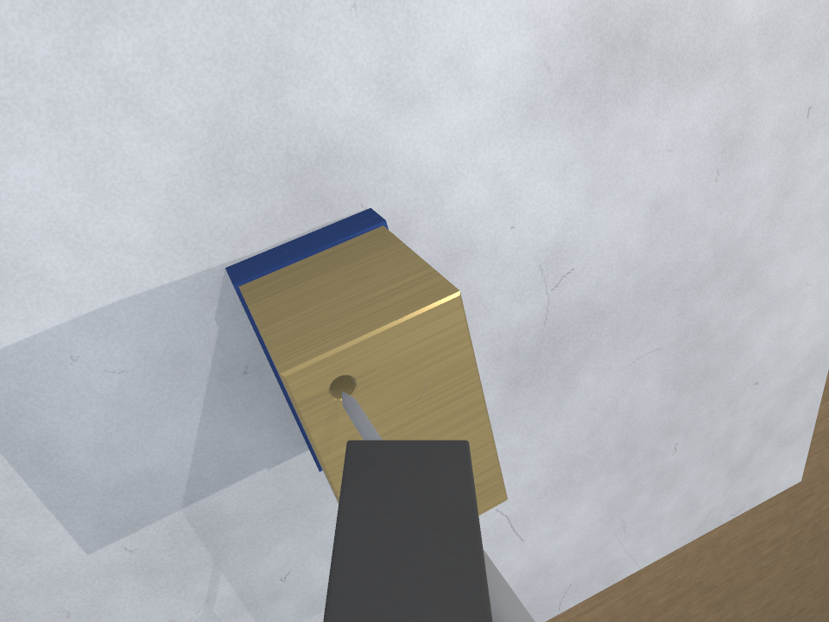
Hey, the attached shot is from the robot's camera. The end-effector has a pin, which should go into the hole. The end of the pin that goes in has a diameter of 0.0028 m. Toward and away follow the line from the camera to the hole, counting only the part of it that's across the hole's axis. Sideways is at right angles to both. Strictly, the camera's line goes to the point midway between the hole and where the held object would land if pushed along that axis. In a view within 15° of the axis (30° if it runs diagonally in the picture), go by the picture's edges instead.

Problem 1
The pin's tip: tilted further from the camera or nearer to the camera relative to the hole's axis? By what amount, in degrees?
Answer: 1 degree further
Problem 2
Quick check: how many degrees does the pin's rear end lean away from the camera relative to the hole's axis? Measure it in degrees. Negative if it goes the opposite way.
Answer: -1
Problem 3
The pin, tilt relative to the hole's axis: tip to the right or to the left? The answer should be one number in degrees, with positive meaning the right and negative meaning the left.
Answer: -1
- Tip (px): (342, 392)
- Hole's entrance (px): (343, 387)
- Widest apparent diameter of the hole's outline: 28 px
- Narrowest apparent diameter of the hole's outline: 22 px
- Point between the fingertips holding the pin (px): (407, 485)
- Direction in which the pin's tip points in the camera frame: [-0.41, -0.41, 0.82]
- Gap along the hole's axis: 1.1 mm
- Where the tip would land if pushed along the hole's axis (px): (340, 389)
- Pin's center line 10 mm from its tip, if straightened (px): (359, 420)
